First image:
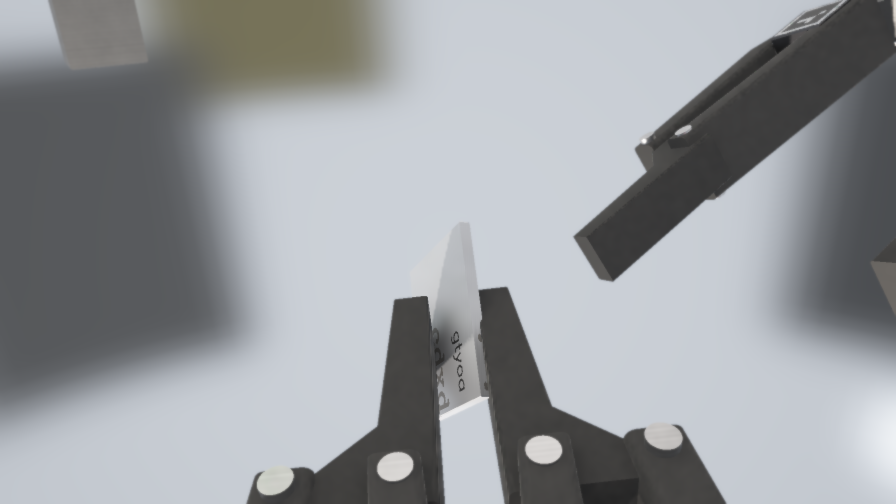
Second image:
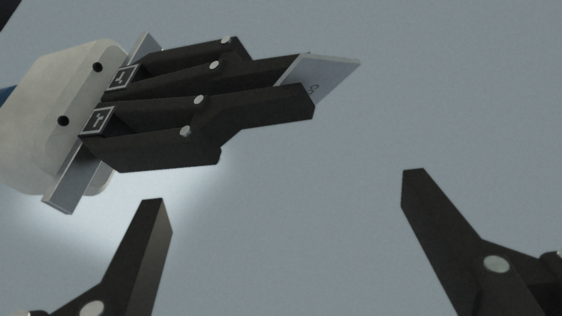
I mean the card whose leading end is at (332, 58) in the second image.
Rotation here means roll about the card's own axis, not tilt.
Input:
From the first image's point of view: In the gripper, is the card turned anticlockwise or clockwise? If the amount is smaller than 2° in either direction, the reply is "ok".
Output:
clockwise
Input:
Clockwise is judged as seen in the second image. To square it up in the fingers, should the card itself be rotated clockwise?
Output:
yes
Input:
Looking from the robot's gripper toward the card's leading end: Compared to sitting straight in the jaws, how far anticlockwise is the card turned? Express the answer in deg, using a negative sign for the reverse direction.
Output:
-28
